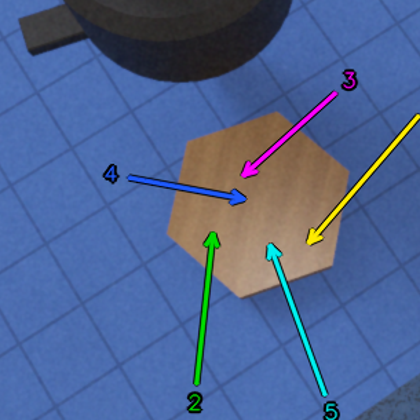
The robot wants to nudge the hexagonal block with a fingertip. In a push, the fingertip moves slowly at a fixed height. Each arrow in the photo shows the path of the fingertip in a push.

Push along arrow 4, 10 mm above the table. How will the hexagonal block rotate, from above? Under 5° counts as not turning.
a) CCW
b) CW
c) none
c
